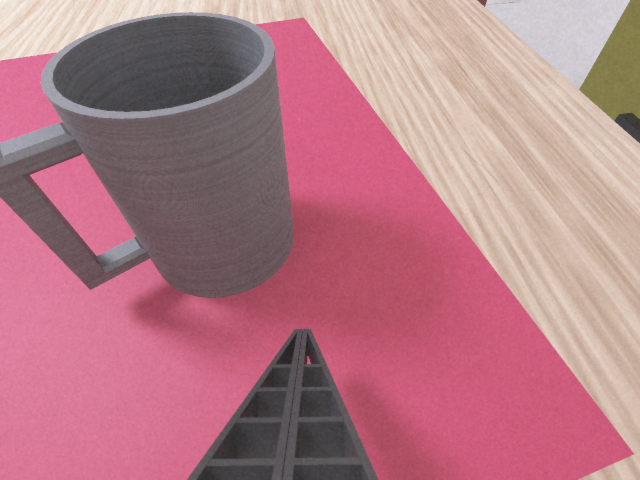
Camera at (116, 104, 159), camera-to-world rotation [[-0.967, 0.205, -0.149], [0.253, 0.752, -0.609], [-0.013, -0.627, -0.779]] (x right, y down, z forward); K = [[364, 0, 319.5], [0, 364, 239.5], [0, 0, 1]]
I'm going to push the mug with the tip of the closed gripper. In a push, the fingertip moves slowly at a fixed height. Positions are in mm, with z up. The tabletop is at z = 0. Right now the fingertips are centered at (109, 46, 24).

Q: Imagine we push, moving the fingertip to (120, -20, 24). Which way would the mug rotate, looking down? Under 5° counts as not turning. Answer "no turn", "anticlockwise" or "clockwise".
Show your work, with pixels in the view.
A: The push goes from (302, 340) to (252, 223).
In the view, it goes mostly up.
The center of mass is at (193, 184). Projected to the push's height, it's at (204, 213).
The push's line passes right of the center of mass.
Pushing up, right of the center of mass, turns it counterclockwise.
Answer: anticlockwise

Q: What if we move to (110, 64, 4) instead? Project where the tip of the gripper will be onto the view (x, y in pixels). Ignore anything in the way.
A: (313, 402)
